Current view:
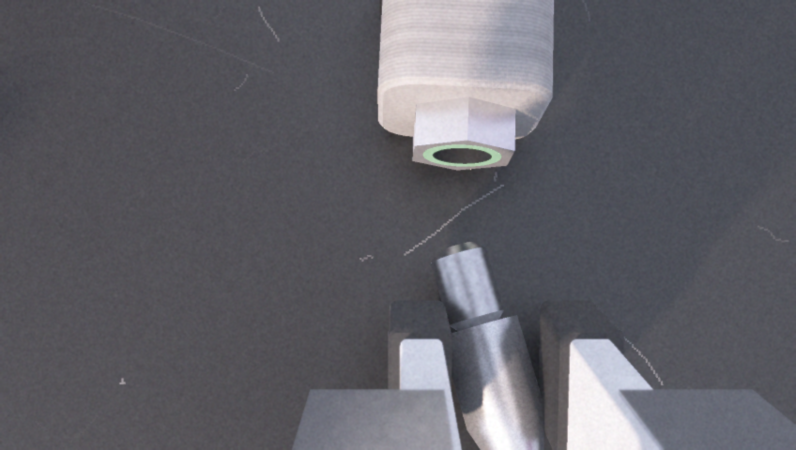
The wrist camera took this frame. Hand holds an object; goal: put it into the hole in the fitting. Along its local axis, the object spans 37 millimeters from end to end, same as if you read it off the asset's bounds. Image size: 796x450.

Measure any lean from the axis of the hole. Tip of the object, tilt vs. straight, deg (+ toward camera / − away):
3.3°

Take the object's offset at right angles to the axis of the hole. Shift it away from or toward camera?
Toward

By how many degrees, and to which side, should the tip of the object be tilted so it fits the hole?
18.1° to the right
